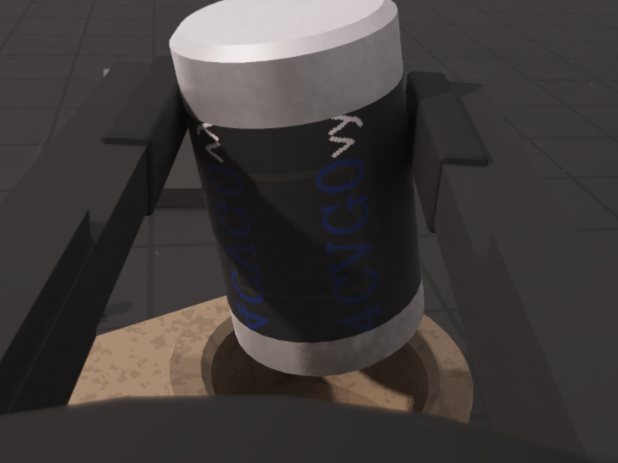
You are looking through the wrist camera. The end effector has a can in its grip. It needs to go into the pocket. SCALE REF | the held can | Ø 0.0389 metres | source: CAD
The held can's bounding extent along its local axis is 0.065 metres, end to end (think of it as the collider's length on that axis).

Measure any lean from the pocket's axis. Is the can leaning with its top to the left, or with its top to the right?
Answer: Top to the left
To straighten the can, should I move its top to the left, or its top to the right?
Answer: Top to the right
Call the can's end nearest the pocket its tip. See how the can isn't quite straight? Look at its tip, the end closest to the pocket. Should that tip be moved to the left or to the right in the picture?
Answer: Left
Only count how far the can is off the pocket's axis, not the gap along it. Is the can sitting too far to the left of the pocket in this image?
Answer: No
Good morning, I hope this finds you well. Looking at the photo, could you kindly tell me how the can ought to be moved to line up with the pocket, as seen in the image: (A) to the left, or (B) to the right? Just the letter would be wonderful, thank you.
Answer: A
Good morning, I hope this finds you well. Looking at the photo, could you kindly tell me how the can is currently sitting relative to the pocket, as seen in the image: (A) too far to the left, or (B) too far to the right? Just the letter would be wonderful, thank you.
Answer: B
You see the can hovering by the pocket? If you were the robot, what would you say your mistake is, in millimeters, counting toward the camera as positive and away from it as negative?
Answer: -7 mm
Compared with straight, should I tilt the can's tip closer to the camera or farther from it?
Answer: Closer to the camera.
